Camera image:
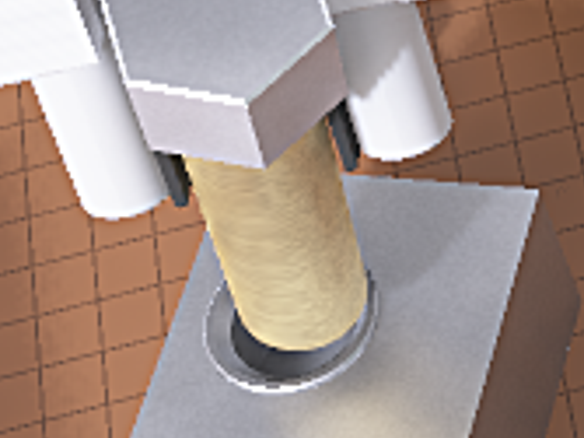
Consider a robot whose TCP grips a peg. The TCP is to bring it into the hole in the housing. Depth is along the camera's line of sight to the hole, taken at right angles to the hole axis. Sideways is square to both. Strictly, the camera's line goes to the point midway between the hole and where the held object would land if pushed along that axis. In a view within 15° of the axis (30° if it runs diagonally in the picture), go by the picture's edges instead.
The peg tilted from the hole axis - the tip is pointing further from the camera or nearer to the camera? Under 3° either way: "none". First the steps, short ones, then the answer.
Tip at (302, 294)
50 mm back along its center line: (252, 131)
If it were straight, that would be at (192, 94)
The difference has a component of 54.6 px nearer to the camera
At about 5.86 px/mm, that's 54.6 / 5.86 = 9.3 mm
Its upper end leans asin(9.3 / 50) = 11° that way, so its tip points further from the camera
Answer: Further

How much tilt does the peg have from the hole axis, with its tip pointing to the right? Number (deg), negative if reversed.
-5

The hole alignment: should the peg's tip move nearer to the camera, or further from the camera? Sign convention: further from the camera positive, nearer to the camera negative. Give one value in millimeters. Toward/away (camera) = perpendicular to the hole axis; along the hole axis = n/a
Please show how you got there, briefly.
Tip at (302, 294), hole at (290, 314)
Gap along the axis ≈ 7.8 mm
Pushed straight in, it lands at (317, 322)
Its miss has a component of 19.8 px nearer to the camera
Scale that way ≈ 5.4 px/mm
Offset = 19.8 / 5.4 = 3.7 mm
Answer: 3.7

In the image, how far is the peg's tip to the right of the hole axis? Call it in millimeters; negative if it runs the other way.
2.9

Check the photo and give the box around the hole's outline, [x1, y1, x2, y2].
[226, 260, 353, 369]

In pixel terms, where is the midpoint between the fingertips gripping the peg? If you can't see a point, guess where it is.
(270, 164)

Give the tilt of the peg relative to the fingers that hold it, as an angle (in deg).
31

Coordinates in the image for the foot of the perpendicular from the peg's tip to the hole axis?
(274, 286)
